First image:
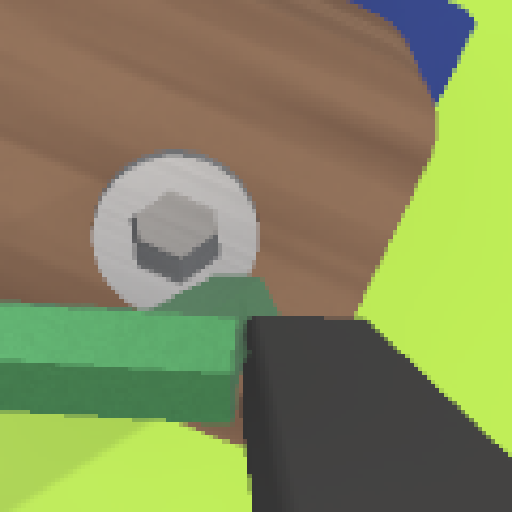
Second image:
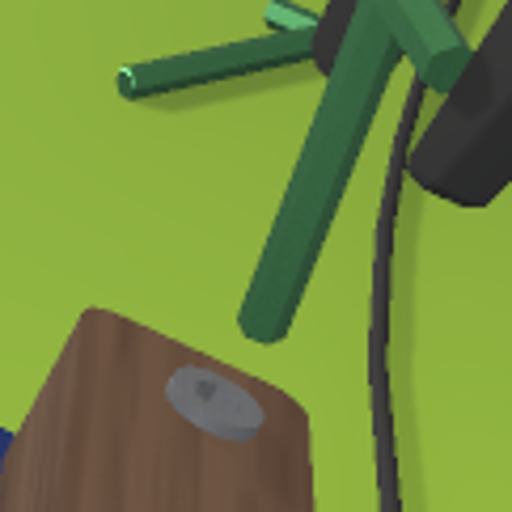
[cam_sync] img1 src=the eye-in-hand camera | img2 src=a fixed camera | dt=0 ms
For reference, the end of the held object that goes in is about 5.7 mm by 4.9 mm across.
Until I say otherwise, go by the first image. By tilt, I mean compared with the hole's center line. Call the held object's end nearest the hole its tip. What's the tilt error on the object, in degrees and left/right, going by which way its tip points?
5° right
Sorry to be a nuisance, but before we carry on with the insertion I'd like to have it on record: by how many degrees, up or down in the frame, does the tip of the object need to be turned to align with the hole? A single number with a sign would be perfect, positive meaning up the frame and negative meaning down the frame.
+13°
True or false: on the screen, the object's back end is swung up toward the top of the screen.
True
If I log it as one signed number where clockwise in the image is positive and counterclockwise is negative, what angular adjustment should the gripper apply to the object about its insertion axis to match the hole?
21°
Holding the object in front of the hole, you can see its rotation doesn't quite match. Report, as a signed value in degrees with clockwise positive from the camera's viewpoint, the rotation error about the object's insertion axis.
-21 degrees
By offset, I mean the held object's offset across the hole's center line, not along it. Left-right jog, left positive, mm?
4.0 mm
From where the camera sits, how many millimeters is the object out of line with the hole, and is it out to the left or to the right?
4.0 mm, to the right
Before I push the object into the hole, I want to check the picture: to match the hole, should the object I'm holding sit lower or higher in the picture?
higher
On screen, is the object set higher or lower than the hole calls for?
lower
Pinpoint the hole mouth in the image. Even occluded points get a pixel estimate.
(175, 237)
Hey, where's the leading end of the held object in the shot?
(236, 314)
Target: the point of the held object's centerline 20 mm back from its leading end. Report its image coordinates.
(212, 334)
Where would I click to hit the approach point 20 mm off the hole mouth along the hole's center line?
(172, 322)
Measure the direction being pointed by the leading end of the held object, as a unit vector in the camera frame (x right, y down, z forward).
[0.12, -0.06, 0.99]
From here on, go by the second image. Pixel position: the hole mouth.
(218, 397)
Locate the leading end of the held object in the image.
(260, 331)
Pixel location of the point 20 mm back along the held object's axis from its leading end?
(319, 179)
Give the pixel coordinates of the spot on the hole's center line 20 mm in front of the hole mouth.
(307, 243)
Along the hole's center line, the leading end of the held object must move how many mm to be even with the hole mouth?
6.8 mm
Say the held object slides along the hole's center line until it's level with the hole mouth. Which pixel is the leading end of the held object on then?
(230, 382)
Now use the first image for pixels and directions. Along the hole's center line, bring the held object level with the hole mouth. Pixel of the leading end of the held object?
(235, 285)
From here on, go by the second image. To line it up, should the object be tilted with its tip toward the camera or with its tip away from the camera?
Tilt it 11° with its tip toward the camera.
